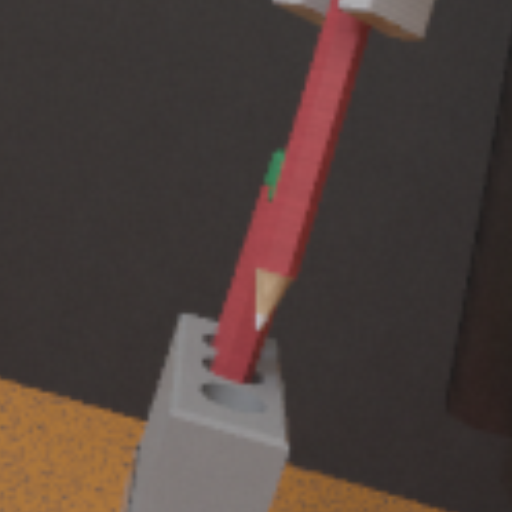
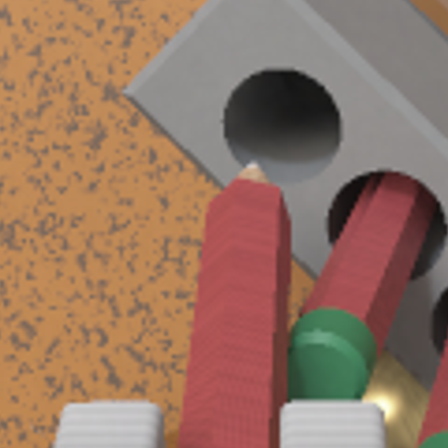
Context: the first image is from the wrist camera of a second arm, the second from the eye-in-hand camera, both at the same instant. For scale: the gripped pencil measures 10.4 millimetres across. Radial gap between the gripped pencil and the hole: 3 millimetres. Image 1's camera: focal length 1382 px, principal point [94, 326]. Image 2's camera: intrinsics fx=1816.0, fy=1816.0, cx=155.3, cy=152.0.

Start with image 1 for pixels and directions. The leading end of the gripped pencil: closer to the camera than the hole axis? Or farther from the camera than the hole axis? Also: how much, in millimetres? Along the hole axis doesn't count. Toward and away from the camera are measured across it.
0 mm
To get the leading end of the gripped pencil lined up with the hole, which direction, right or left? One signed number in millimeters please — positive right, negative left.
0
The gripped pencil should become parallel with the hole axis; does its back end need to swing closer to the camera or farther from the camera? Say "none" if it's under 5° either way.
Closer
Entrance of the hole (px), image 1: [233, 397]
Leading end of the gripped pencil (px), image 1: [257, 329]
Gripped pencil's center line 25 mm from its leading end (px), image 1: [288, 225]
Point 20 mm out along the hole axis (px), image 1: [258, 320]
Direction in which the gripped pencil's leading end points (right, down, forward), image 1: [-0.27, 0.96, 0.08]
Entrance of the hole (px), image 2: [281, 126]
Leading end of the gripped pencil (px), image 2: [253, 166]
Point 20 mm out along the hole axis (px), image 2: [251, 168]
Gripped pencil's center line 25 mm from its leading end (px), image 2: [246, 260]
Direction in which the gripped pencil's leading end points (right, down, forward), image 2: [0.08, -0.42, 0.90]
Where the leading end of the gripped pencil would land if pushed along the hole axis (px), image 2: [280, 129]
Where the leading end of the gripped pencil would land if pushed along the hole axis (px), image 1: [234, 398]
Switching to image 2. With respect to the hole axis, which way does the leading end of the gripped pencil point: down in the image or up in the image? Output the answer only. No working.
Up
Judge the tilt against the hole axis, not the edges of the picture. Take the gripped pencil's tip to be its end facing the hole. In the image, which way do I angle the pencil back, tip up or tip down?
Tip down
